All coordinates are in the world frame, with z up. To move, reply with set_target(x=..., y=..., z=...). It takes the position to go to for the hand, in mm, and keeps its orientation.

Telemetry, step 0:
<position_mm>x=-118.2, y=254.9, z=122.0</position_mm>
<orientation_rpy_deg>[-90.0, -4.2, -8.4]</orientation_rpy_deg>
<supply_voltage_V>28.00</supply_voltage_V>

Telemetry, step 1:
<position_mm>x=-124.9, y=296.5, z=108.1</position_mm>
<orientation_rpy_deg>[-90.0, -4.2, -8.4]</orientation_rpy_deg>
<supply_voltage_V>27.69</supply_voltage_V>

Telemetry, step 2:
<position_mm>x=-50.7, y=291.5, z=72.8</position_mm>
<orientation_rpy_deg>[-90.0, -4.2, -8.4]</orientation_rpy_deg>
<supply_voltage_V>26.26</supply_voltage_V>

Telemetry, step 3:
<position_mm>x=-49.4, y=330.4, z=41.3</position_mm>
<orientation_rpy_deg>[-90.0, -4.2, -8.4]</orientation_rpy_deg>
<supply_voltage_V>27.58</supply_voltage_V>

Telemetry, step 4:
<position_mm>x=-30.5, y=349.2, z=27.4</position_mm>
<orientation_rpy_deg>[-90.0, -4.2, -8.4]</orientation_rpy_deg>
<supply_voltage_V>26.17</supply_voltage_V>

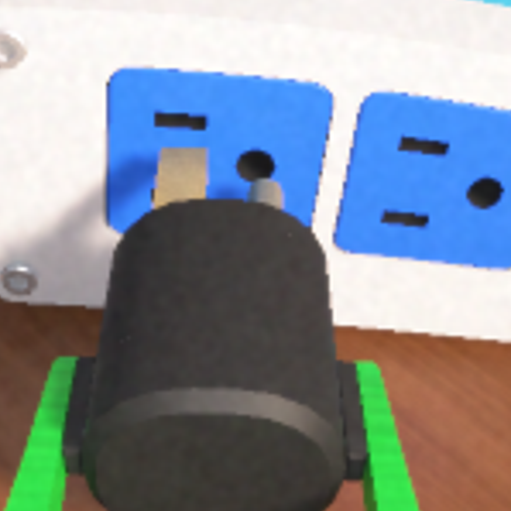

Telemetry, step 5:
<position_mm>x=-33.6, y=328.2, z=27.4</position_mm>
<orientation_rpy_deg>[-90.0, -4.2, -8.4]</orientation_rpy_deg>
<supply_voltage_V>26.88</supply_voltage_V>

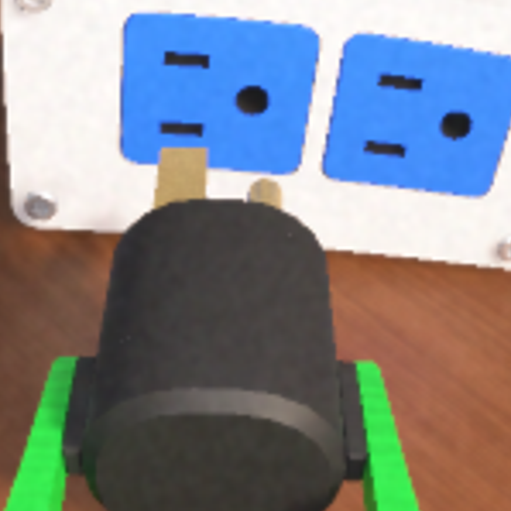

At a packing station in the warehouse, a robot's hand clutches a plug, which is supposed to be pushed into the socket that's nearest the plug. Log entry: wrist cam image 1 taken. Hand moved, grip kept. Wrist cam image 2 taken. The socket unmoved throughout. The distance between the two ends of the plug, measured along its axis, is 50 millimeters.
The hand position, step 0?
x=-118.2, y=254.9, z=122.0
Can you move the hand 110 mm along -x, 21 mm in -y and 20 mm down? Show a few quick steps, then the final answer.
Now at x=-33.6, y=328.2, z=27.4
Move by x=-110.0, y=-21.0, z=-20.0
x: -33.6 - 110.0 = -143.6
y: 328.2 - 21.0 = 307.2
z: 27.4 - 20.0 = 7.4
So: set_target(x=-143.6, y=307.2, z=7.4)
